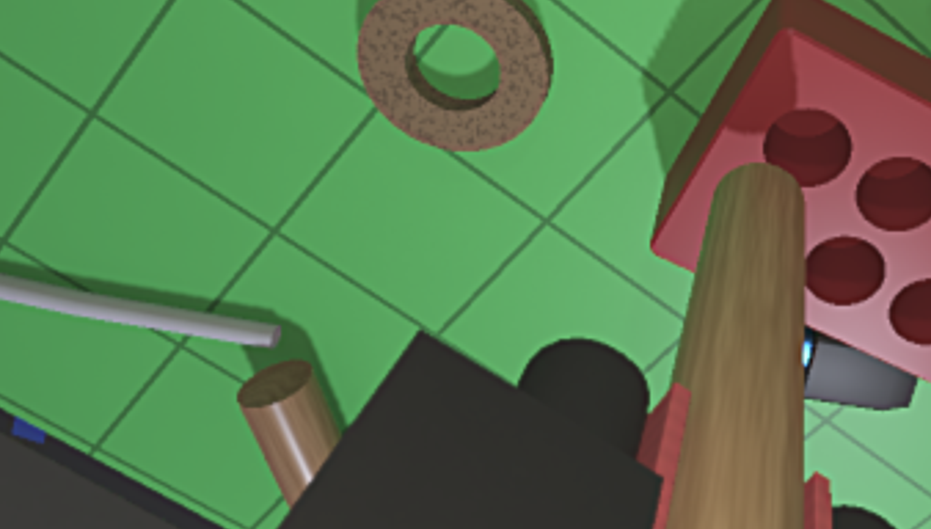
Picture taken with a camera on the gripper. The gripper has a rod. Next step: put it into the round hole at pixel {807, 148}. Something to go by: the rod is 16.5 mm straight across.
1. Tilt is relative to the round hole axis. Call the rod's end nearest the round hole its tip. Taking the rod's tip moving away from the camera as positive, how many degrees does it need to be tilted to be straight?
-7°

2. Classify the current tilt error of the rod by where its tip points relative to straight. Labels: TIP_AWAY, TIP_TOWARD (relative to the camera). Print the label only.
TIP_AWAY

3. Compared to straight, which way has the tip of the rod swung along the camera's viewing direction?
Away from the camera

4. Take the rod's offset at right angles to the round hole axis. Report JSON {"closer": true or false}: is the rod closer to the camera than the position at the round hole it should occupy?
{"closer": false}

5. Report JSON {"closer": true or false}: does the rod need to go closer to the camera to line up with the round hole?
{"closer": true}

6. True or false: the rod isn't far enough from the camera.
False

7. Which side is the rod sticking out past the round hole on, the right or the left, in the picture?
left

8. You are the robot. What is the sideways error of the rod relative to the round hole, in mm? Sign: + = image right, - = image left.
-8.7 mm
